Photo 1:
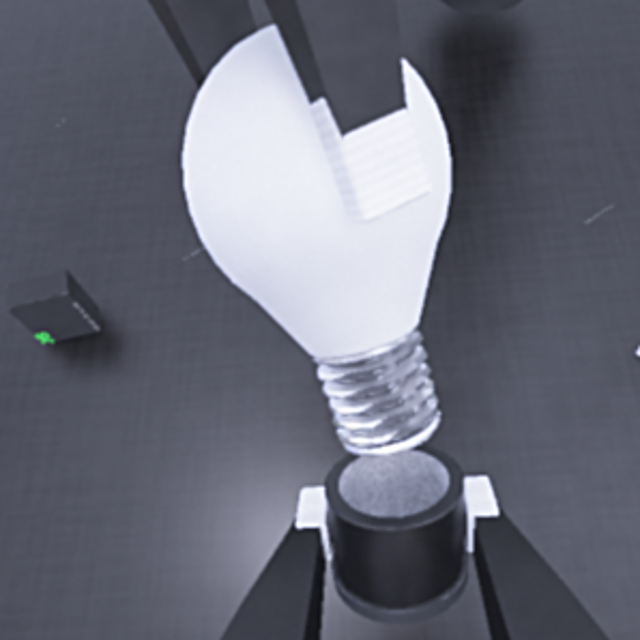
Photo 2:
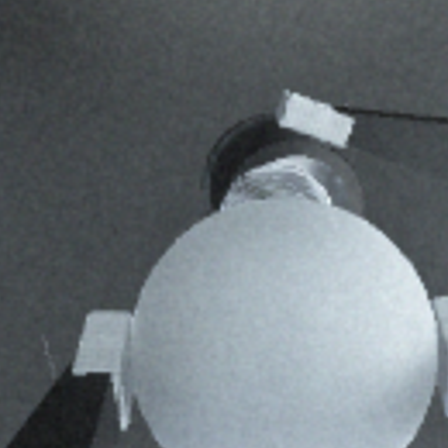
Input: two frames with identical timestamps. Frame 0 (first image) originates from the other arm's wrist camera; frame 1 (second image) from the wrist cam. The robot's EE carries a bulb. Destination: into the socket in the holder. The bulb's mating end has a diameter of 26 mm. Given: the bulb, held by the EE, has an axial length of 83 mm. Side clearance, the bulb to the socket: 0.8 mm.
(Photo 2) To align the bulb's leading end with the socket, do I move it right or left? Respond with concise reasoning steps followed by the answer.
Leading end at (276, 215), socket at (294, 213)
Gap along the axis ≈ 10.4 mm
Pushed straight in, it lands at (268, 204)
Its miss has a component of 25.5 px left
Scale that way ≈ 4.12 px/mm
Offset = 25.5 / 4.12 = 6.2 mm
So: Right

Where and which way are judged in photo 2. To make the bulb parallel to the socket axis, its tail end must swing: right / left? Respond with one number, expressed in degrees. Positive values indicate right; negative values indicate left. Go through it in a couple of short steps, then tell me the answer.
Leading end at (276, 215)
50 mm back along its center line: (281, 328)
If it were straight, that would be at (326, 290)
The difference has a component of 42.4 px left
At about 5.61 px/mm, that's 42.4 / 5.61 = 7.6 mm
Its tail end leans asin(7.6 / 50) = 9° that way, so its leading end points right
So: 9

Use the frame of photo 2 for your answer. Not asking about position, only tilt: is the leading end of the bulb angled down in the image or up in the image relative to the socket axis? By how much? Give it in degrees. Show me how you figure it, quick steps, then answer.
Leading end at (276, 215)
50 mm back along its center line: (281, 328)
If it were straight, that would be at (326, 290)
The difference has a component of 38.0 px down in the image
At about 5.32 px/mm, that's 38.0 / 5.32 = 7.1 mm
Its tail end leans asin(7.1 / 50) = 8° that way, so its leading end points up in the image
So: Up, 8°

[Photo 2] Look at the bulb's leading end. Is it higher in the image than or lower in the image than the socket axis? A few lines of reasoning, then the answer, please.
Leading end at (276, 215), socket at (294, 213)
Gap along the axis ≈ 10.4 mm
Pushed straight in, it lands at (268, 204)
Its miss has a component of 10.3 px up in the image
Scale that way ≈ 4.05 px/mm
Offset = 10.3 / 4.05 = 2.5 mm
So: Higher
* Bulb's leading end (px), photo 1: (391, 431)
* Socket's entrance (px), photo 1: (393, 480)
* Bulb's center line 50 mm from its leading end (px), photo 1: (330, 222)
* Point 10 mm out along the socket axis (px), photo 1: (391, 447)
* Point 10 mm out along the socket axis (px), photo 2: (302, 224)
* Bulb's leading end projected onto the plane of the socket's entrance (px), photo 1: (393, 464)
